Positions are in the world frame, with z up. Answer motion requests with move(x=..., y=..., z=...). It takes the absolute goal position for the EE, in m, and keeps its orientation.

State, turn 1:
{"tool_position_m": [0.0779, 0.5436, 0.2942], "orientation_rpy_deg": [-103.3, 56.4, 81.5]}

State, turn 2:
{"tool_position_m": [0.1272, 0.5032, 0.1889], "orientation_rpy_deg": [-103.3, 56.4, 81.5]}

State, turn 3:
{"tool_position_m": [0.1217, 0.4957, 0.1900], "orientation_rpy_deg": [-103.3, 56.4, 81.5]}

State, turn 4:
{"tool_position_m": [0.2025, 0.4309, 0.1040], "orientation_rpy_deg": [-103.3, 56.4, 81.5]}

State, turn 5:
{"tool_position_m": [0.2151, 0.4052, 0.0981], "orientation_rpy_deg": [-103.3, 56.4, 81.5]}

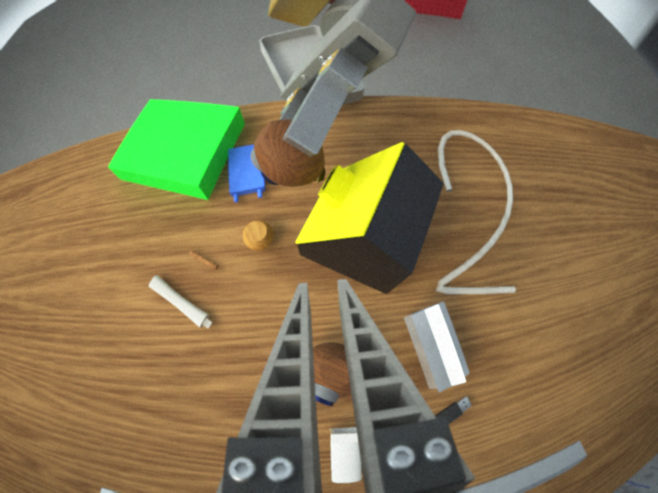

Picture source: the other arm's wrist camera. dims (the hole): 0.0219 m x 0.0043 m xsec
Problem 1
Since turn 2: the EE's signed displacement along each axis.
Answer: [0.0879, -0.0980, -0.0908]

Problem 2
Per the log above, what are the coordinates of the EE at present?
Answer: [0.2151, 0.4052, 0.0981]

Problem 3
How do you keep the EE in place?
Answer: move(x=0.2151, y=0.4052, z=0.0981)
